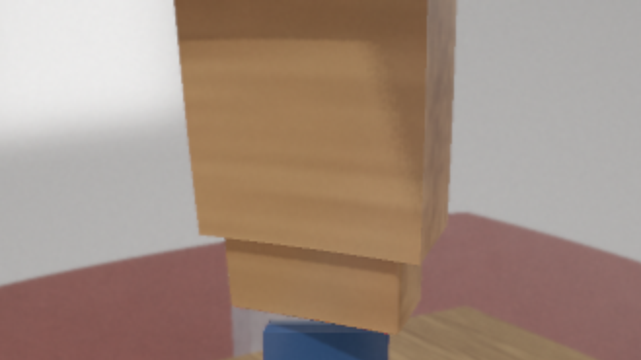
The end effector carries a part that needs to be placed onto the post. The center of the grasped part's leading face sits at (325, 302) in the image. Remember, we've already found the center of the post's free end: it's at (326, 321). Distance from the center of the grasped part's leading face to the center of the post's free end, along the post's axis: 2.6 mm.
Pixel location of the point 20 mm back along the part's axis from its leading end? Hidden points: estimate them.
(320, 150)
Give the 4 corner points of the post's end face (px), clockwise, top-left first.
(269, 319), (383, 320), (384, 324), (267, 324)
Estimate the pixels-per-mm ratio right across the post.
7.9
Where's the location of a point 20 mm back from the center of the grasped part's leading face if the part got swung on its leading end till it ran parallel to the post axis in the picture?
(325, 143)
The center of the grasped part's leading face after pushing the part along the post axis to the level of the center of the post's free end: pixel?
(325, 322)
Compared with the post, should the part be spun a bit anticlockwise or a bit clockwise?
anticlockwise
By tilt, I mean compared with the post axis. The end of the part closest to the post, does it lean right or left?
It leans right.
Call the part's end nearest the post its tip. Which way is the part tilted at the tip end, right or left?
Right
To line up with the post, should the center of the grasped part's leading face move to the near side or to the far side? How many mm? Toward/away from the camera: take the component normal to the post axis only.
0.5 mm to the far side
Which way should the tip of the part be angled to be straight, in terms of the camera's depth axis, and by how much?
Toward the camera, 18°
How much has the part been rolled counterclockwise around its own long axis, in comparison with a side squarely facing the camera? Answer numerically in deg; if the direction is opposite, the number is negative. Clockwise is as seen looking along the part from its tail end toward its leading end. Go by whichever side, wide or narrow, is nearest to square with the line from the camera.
-23
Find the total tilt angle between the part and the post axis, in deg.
18
